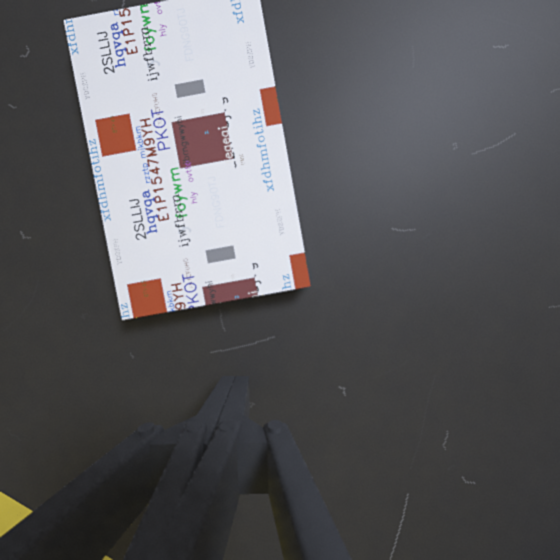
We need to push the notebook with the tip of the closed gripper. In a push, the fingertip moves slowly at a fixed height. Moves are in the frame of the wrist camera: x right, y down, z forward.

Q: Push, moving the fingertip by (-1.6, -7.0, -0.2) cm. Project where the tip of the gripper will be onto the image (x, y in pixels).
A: (201, 245)

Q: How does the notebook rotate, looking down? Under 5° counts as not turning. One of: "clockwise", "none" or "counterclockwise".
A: none
